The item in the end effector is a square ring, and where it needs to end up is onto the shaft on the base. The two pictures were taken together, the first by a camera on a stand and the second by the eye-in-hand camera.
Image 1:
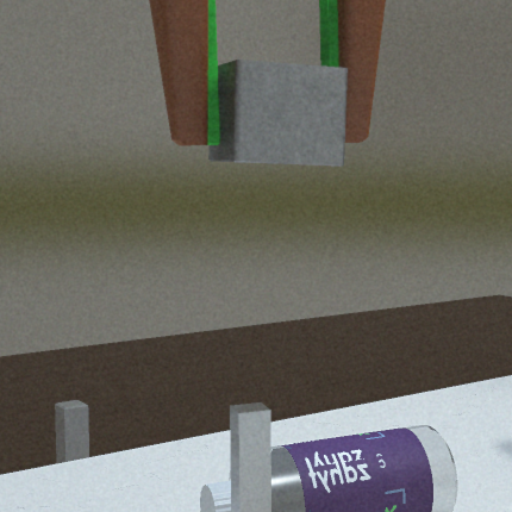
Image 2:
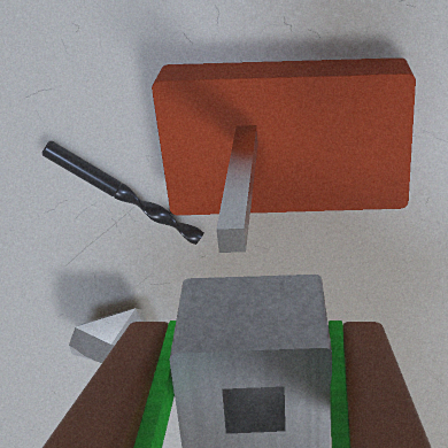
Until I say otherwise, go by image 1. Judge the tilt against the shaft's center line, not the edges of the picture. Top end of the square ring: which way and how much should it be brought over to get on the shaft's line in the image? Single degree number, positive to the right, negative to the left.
-2.2°
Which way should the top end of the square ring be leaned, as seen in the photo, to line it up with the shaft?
Left
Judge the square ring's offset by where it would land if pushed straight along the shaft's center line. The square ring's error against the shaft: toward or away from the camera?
Away
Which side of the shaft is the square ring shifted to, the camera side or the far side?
The far side, 11.5 mm.
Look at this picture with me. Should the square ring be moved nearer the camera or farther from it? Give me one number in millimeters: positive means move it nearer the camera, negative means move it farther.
+11.5 mm
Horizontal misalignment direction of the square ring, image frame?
right
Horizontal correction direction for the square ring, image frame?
left
